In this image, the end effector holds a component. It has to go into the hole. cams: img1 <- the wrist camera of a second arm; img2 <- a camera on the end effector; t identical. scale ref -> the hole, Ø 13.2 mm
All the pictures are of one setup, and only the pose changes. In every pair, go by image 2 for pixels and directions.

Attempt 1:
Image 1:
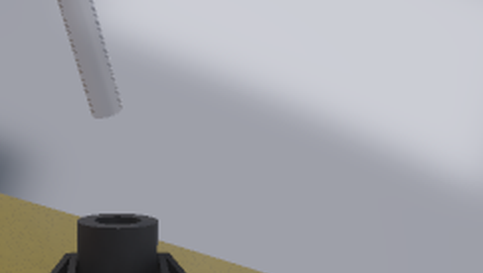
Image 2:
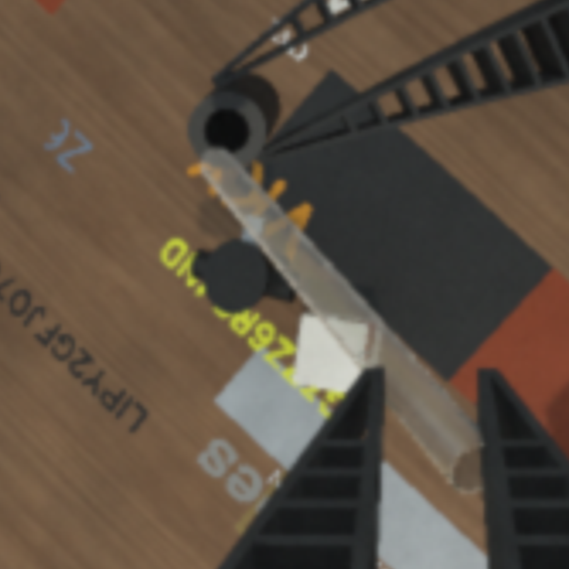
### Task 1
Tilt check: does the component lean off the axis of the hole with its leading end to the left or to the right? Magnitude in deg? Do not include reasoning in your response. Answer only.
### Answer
Left, 24°
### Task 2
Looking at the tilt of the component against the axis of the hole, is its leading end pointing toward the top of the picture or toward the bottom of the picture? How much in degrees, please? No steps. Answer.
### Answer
Up, 5°
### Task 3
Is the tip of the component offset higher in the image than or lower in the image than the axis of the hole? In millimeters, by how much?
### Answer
Lower, 2.0 mm
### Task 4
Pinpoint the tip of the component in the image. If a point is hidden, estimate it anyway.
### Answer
(216, 163)
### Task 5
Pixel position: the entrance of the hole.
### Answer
(226, 131)
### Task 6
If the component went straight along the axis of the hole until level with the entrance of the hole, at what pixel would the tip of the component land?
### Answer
(234, 137)
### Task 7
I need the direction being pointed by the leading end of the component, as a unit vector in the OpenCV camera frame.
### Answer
[-0.41, -0.50, 0.76]

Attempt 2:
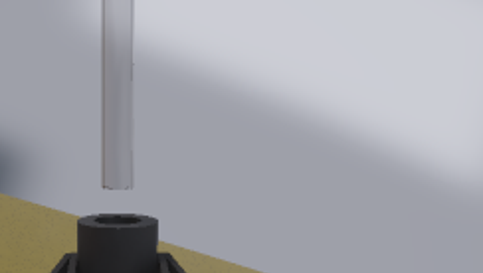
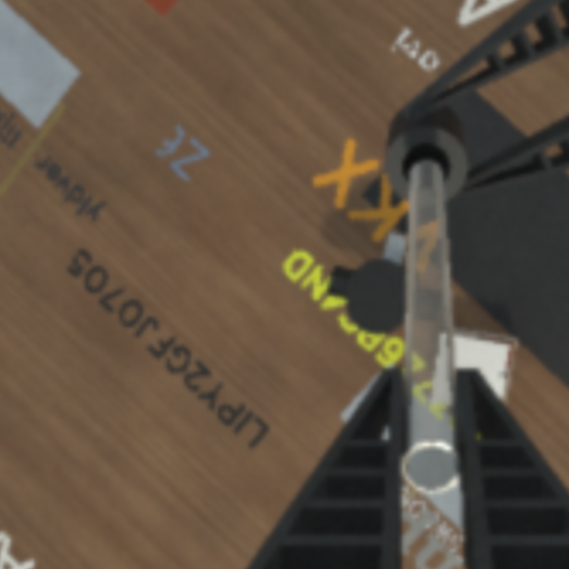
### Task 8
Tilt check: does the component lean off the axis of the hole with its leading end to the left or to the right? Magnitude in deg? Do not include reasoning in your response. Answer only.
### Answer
0°
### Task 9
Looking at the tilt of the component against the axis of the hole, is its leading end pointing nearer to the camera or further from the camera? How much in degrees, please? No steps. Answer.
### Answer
0°
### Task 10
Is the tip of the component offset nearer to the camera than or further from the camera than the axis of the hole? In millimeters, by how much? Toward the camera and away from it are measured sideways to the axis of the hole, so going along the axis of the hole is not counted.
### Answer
0.0 mm
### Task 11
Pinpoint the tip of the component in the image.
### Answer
(426, 176)
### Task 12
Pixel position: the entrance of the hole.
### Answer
(426, 166)
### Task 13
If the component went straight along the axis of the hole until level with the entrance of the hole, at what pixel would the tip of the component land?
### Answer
(426, 166)
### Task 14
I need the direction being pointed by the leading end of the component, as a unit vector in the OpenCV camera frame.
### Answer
[-0.01, -0.49, 0.87]

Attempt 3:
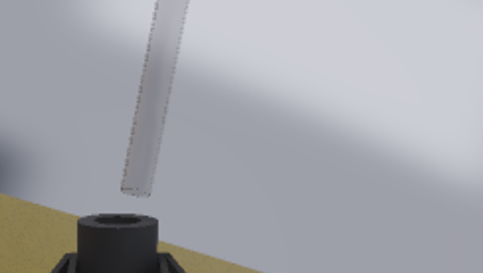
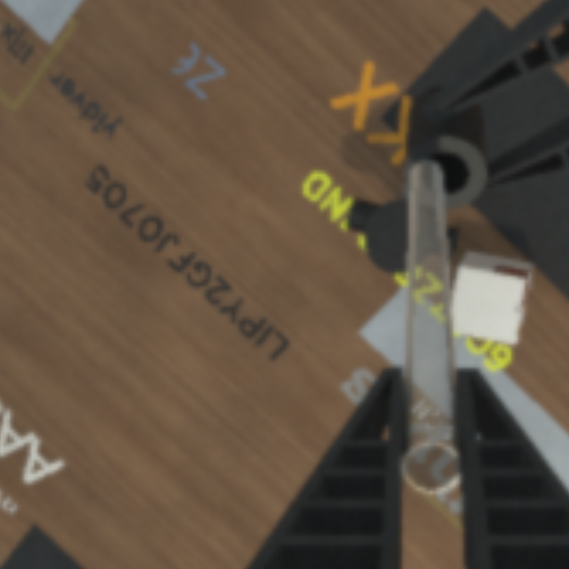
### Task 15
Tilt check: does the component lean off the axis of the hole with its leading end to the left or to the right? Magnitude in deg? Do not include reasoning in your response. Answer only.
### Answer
Left, 1°
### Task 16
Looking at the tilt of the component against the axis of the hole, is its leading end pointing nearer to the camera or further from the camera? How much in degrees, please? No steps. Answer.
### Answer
Further, 12°
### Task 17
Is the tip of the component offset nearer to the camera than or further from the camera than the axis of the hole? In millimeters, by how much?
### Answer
Nearer, 3.1 mm
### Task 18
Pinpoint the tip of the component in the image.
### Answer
(426, 176)
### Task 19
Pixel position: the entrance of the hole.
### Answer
(445, 173)
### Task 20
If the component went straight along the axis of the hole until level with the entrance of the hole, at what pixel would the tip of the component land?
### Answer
(426, 163)
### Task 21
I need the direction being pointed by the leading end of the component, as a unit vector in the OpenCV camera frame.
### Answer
[-0.01, -0.49, 0.87]
